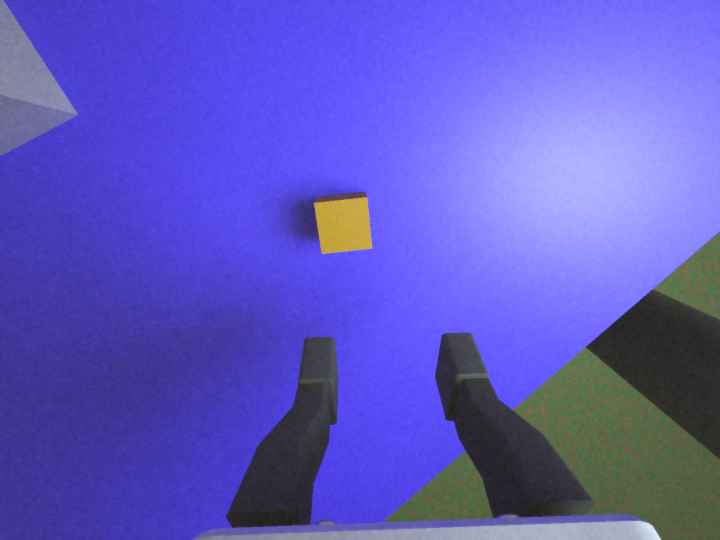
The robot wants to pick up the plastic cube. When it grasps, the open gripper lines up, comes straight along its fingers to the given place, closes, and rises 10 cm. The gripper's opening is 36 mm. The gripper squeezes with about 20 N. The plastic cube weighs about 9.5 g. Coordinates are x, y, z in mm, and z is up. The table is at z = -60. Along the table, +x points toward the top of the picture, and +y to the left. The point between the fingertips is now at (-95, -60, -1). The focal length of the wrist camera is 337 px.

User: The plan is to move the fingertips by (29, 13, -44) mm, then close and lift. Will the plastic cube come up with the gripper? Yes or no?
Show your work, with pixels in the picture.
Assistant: Open fingertips: (311, 248) and (390, 246)
Their height above the table: 15 mm
Way in: clear.
The fingers overlap it by 7 mm from their tips.
Width at the pads: 22 mm
Once gripped, the pads press on it head-on.
Weight: about 9.5 g
Center of mass: (344, 221)
The pads can hold that.
Answer: Yes
